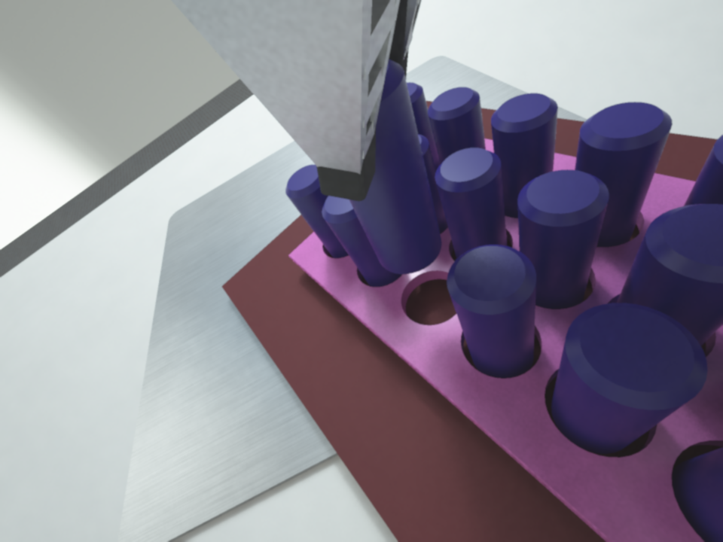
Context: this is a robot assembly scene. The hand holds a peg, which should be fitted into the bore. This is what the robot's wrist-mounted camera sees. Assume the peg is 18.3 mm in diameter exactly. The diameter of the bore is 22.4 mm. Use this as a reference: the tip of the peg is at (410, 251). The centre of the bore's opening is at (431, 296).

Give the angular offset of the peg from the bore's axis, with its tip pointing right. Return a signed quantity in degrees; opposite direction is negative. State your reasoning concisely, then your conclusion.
Tip at (410, 251)
30 mm back along its center line: (380, 166)
If it were straight, that would be at (372, 167)
The difference has a component of 6.8 px right
At about 4.69 px/mm, that's 6.8 / 4.69 = 1.4 mm
Its top leans asin(1.4 / 30) = 3° that way, so its tip points left
Answer: -3
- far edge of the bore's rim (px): (421, 273)
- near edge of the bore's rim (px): (443, 322)
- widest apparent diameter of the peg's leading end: 50 px
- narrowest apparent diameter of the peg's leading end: 38 px
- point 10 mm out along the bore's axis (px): (425, 281)
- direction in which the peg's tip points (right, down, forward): [0.32, 0.56, 0.76]
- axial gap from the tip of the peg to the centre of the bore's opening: 27.6 mm
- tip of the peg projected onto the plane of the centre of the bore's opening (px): (431, 299)
